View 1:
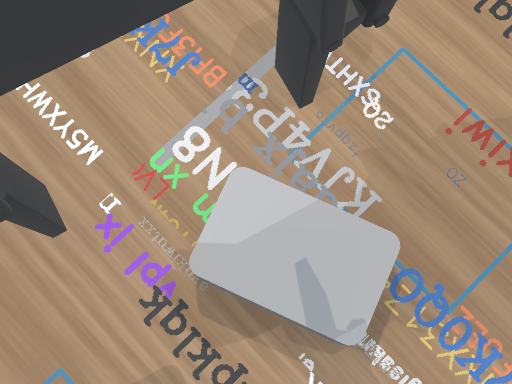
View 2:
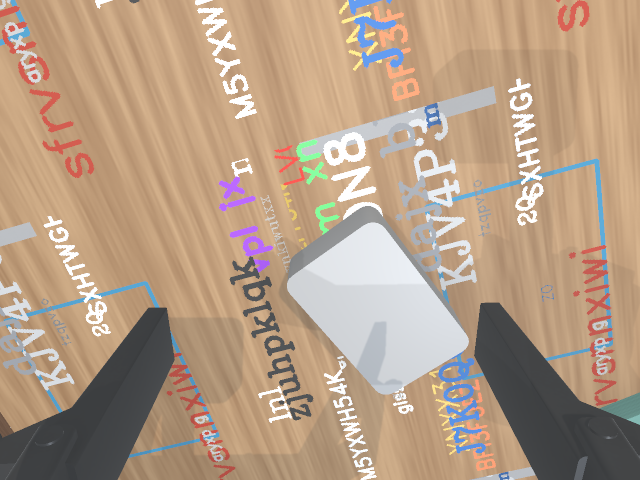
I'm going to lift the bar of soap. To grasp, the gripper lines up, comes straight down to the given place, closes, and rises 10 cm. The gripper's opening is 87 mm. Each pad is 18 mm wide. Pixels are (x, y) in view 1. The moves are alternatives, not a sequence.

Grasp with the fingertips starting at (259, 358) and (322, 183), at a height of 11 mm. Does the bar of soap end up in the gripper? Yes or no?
Yes

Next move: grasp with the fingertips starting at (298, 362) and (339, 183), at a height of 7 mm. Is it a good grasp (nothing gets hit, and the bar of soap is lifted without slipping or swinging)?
Yes.

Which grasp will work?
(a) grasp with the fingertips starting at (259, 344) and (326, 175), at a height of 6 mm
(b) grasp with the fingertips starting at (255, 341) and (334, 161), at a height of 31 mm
(a)
